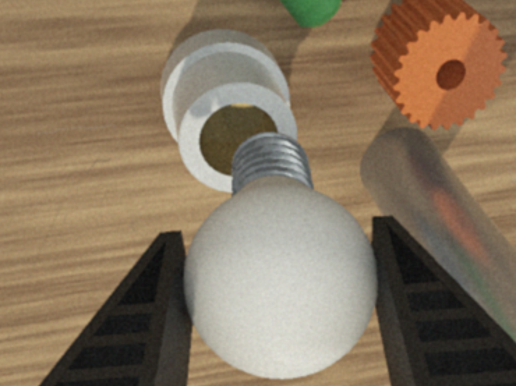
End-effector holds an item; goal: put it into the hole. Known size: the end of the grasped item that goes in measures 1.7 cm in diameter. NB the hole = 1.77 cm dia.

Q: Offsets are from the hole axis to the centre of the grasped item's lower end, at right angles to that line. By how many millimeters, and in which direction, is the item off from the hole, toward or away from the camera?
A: 3.5 mm away from the camera

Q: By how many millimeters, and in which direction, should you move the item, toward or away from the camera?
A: 3.5 mm toward the camera

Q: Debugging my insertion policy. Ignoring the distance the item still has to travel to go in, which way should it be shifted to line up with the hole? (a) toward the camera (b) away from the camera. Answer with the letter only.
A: a

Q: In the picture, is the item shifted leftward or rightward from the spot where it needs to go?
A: It's shifted rightward.

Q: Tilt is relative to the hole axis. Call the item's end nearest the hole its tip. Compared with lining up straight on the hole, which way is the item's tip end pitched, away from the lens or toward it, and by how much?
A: Toward the lens, 1.5°

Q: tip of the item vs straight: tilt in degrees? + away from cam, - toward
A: -1.5°

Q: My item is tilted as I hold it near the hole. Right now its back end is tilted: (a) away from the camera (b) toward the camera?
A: a

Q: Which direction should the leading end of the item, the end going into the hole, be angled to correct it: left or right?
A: left

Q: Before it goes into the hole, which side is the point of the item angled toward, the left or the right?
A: It's angled toward the right.
